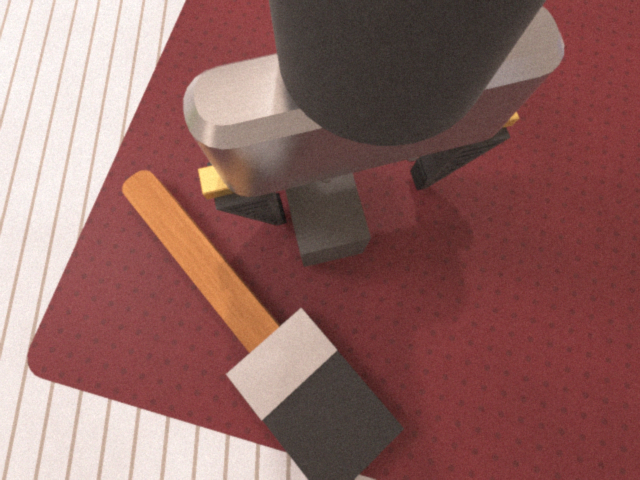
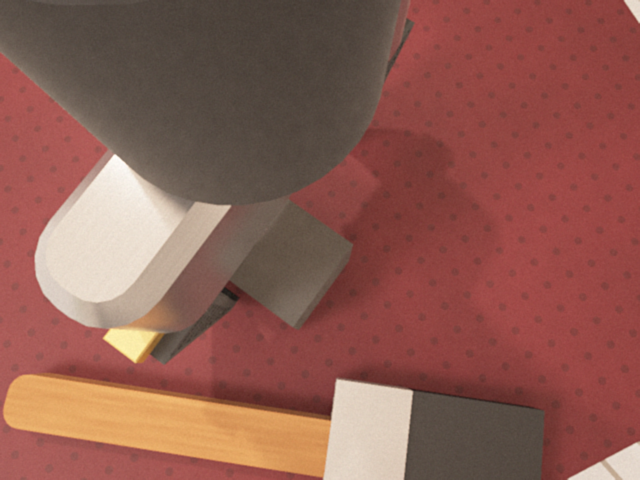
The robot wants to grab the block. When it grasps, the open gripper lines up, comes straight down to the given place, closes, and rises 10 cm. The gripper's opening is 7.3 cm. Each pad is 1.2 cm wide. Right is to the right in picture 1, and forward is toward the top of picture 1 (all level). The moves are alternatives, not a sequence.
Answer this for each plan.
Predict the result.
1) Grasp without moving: It's held firmly, and lifts cleanly.
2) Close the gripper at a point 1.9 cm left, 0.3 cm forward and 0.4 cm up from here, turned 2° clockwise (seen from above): It's held firmly, and lifts cleanly.
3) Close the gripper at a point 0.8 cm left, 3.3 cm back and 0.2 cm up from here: It's held firmly, and lifts cleanly.
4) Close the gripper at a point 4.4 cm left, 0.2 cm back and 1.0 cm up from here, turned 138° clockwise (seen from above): It slips out of the fingers as they lift.
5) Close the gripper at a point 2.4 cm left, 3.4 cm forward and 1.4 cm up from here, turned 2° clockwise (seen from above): The fingers miss it, and close on air.
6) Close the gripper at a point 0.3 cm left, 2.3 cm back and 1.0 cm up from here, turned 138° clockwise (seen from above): It slips out of the fingers as they lift.
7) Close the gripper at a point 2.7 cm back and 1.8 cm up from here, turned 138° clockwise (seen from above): It slips out as the fingers close.
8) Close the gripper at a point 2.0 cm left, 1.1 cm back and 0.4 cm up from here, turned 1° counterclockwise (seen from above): It's held firmly, and lifts cleanly.
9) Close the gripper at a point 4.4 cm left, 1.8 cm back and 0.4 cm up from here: A finger hits the block on the way in.
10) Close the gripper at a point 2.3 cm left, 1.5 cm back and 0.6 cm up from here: It's held firmly, and lifts cleanly.
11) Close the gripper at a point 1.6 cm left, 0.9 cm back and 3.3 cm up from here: The fingers miss it, and close on air.
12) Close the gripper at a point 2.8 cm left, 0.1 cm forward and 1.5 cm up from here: It's held firmly, and lifts cleanly.
